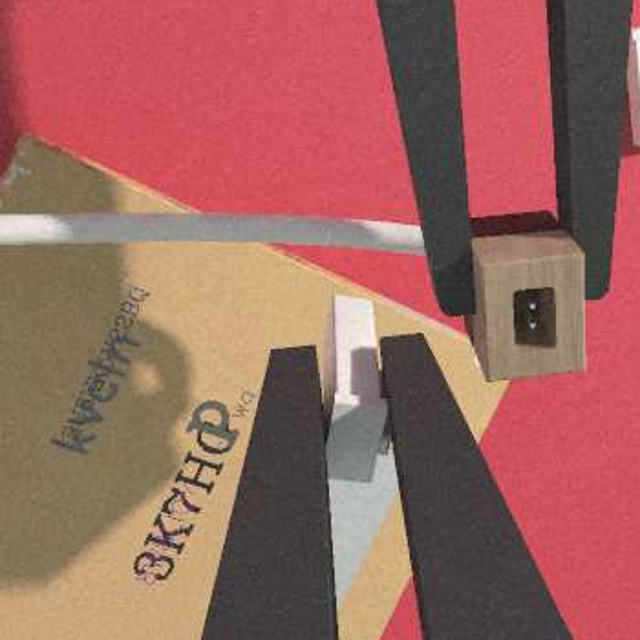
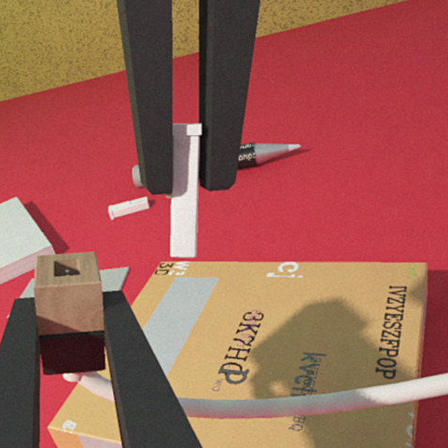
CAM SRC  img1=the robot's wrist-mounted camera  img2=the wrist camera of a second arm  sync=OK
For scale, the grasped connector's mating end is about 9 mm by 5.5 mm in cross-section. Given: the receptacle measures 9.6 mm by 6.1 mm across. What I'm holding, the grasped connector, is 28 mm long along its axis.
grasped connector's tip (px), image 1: (347, 325)
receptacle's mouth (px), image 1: (534, 319)
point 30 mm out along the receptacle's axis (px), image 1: (587, 413)
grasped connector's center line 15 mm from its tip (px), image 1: (350, 383)
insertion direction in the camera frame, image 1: [-0.12, -0.37, 0.92]
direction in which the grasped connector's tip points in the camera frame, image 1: [-0.10, -0.49, 0.87]
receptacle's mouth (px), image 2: (66, 267)
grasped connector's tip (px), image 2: (184, 252)
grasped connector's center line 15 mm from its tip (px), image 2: (185, 185)
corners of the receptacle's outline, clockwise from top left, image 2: (53, 260), (78, 258), (80, 274), (53, 276)
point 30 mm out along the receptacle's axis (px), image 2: (56, 135)
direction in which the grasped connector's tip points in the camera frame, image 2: [0.03, 0.95, 0.31]
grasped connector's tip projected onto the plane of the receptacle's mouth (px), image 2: (183, 265)
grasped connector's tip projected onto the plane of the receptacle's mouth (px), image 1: (346, 316)
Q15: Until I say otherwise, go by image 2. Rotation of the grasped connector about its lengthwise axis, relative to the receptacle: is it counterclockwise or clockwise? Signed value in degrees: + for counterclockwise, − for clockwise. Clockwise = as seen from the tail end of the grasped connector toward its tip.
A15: -15
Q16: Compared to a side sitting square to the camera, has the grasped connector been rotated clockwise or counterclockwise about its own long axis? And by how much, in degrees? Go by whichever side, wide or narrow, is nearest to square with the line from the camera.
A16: 2° clockwise
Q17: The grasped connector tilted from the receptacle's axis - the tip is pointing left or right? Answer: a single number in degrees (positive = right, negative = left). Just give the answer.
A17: -1
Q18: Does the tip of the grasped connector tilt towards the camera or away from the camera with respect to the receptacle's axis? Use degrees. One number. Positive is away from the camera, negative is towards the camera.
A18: -7
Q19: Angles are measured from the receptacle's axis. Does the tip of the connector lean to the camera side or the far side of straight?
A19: It leans to the camera side, by 7°.
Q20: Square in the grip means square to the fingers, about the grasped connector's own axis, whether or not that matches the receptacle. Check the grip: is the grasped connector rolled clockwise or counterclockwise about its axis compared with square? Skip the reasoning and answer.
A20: clockwise
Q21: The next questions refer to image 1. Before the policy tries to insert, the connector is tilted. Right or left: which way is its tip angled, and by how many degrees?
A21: Right, 3 degrees
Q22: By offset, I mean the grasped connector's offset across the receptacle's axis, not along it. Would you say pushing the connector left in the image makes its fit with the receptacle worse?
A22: Yes
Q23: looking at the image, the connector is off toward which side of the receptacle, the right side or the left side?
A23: the left side
